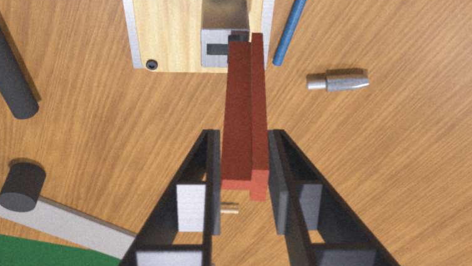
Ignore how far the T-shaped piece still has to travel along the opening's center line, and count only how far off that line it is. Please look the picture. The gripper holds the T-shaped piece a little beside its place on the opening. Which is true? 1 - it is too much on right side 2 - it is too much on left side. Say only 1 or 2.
1
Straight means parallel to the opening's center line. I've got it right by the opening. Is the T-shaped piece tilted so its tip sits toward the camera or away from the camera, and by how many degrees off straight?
Tip away from the camera, 5°
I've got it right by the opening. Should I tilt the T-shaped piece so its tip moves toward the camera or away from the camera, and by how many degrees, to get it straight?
Tip toward the camera, 5°
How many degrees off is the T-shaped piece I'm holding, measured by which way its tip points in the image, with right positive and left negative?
3°
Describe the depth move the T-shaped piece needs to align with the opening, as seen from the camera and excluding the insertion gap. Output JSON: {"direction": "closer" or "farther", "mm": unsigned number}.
{"direction": "farther", "mm": 3}
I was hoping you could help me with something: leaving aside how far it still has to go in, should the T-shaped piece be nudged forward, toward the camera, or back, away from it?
back
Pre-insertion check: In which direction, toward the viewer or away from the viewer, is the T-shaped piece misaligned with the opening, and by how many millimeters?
Toward the viewer, 3 mm
